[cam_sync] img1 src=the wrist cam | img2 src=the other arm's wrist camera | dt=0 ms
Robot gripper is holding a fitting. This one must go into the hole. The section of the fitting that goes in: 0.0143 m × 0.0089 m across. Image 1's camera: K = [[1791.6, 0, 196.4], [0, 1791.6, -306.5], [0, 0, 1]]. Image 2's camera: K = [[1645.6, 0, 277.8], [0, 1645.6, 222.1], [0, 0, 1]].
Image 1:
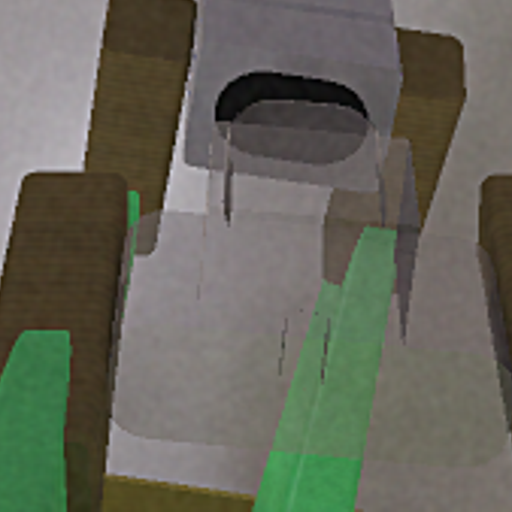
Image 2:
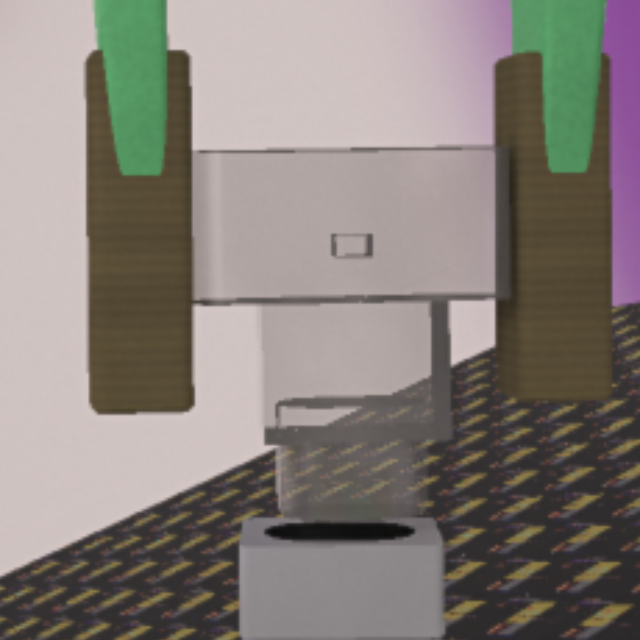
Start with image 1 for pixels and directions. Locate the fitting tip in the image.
(303, 141)
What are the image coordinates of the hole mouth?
(291, 118)
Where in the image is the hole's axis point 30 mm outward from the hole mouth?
(297, 327)
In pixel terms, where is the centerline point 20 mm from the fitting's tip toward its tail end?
(306, 276)
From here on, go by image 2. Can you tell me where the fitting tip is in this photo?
(353, 511)
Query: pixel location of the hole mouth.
(339, 531)
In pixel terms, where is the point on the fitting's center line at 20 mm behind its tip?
(349, 301)
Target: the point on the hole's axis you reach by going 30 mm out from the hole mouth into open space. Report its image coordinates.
(336, 217)
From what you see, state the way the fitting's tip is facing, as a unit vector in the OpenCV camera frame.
[0.02, 1.00, 0.01]
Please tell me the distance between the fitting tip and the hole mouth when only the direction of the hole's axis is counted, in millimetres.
2.1
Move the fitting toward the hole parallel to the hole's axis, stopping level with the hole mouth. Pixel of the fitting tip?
(353, 533)
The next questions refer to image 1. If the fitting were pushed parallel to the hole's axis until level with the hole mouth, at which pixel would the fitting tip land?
(303, 129)
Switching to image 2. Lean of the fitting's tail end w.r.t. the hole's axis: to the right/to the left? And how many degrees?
0.4 deg left
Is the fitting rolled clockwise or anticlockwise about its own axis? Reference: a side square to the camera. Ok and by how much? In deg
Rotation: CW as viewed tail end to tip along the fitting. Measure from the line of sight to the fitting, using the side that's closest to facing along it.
5.6 deg anticlockwise
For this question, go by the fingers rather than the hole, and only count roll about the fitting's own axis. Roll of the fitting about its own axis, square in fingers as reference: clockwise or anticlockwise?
clockwise
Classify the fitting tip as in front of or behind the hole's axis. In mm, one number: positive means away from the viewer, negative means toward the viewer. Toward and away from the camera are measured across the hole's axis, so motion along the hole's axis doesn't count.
-1.0
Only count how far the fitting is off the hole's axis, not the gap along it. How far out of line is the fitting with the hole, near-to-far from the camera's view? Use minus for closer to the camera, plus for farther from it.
-1.0 mm
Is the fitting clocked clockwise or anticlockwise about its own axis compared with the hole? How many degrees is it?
3.9 deg anticlockwise
